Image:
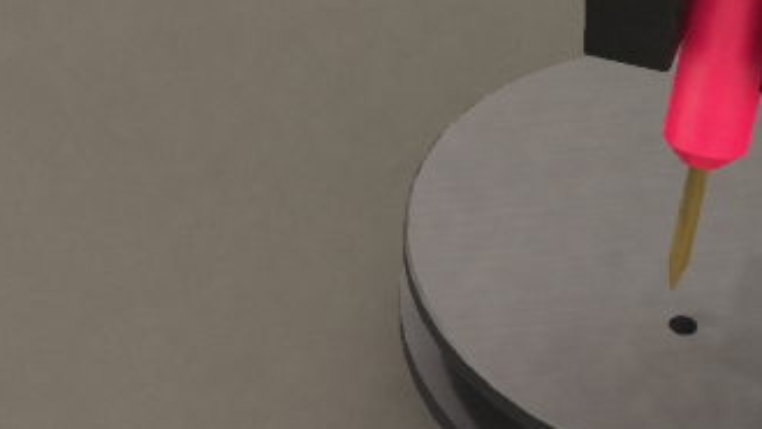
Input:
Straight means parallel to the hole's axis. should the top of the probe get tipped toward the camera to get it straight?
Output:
yes
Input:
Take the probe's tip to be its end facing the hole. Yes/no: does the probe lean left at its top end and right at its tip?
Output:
no
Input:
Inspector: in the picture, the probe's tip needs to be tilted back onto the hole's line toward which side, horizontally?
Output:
Right
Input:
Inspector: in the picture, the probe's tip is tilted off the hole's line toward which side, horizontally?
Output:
Left
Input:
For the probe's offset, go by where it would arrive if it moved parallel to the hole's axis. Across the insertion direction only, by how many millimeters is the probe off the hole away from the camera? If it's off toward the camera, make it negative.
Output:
+2.0 mm
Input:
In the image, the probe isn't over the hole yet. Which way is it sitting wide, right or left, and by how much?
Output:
Left, 1.6 mm
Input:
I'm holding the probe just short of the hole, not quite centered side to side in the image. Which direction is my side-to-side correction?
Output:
Rightward.
